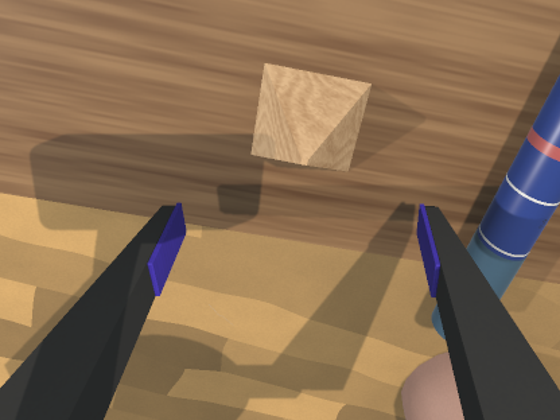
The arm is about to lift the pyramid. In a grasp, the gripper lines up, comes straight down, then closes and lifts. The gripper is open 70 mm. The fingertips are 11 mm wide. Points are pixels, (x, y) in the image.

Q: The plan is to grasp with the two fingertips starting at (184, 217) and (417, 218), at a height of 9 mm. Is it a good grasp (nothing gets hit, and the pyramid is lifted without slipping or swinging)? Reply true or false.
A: false
